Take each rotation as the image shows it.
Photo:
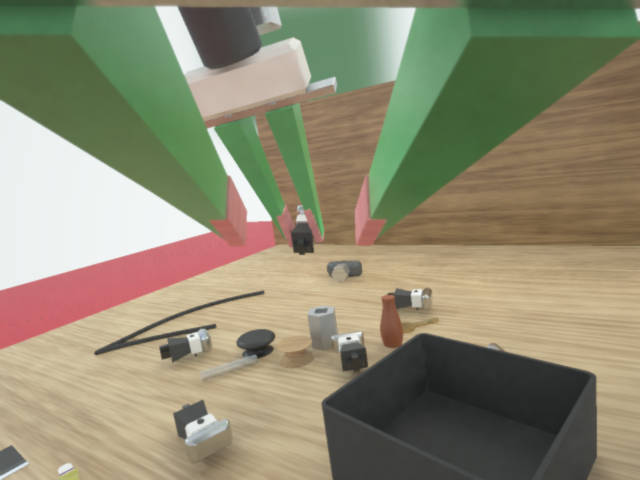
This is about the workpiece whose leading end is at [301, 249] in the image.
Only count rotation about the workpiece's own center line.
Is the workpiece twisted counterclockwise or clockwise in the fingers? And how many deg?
Clockwise, 12°

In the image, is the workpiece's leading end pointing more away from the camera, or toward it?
Toward
